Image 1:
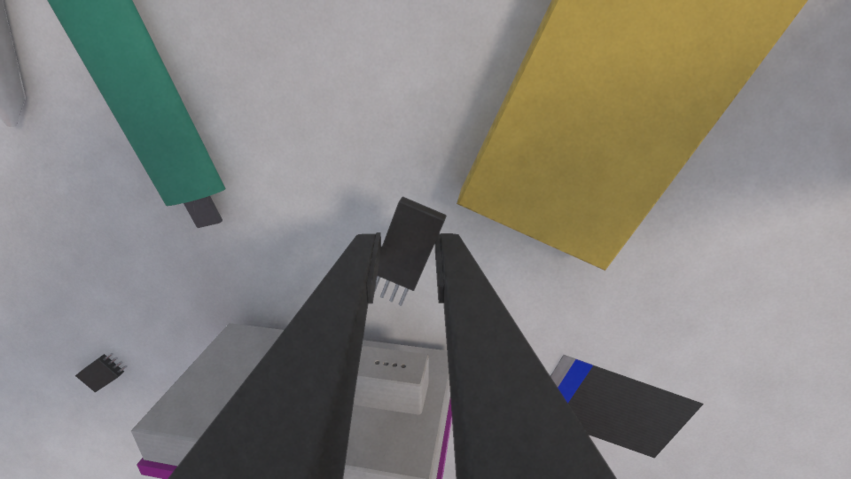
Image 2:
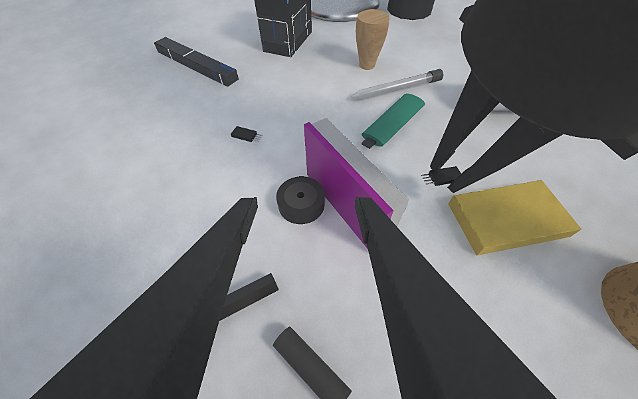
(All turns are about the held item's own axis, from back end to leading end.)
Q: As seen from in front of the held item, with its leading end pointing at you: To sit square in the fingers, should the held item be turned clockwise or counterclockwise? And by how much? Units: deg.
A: clockwise, 12°
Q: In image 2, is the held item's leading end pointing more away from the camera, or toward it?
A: toward
